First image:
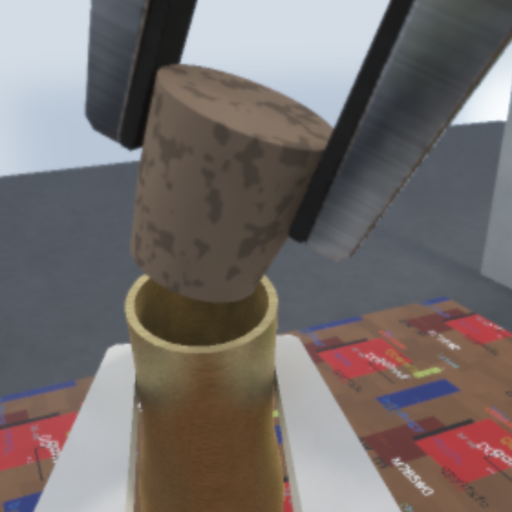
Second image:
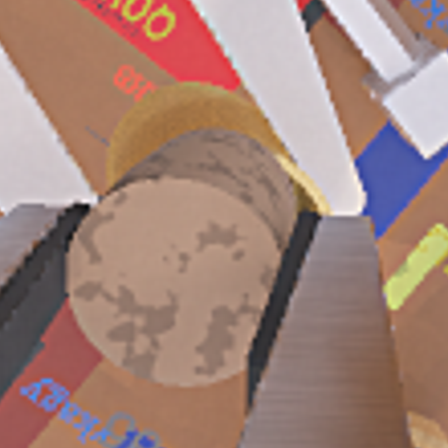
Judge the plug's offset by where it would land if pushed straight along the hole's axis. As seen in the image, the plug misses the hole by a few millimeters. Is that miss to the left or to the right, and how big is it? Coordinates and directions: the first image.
To the left, 0.7 mm

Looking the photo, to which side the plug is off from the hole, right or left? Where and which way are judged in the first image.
Left

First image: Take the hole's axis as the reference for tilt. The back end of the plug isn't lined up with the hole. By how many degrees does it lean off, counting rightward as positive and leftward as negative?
+20°

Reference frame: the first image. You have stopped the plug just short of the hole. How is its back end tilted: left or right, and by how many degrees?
Right, 20°

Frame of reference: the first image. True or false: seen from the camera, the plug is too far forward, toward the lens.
True

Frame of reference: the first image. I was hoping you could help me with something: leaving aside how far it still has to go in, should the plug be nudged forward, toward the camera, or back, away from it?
back

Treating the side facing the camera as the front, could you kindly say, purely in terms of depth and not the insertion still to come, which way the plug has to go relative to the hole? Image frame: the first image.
Toward the back

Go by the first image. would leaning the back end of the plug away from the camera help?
no
